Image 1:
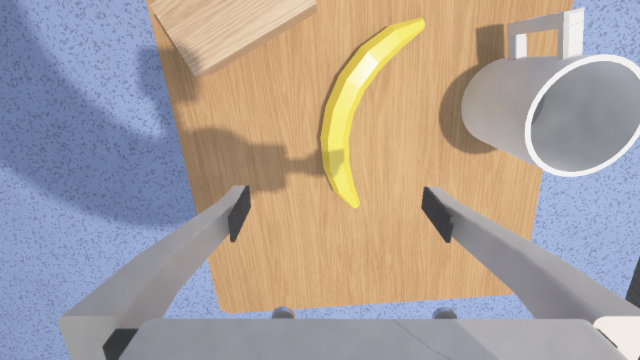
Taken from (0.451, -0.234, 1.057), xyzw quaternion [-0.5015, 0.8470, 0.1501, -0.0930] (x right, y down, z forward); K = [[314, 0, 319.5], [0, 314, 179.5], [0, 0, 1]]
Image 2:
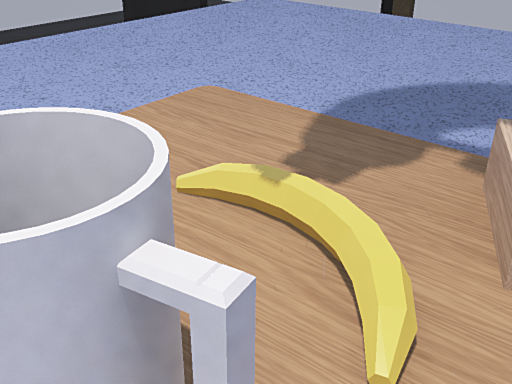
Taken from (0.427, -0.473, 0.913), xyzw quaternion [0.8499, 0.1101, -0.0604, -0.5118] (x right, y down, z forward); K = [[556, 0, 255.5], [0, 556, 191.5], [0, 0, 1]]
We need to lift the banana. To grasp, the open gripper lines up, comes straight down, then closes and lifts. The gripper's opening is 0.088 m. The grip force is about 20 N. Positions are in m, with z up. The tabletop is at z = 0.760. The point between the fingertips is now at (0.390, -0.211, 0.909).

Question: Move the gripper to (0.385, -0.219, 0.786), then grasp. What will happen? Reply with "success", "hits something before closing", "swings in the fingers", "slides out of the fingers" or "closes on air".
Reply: closes on air

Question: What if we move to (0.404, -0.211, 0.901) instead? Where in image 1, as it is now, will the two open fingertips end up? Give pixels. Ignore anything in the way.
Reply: (238, 169) and (407, 170)

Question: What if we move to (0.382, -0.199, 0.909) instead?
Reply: (238, 219) and (405, 220)
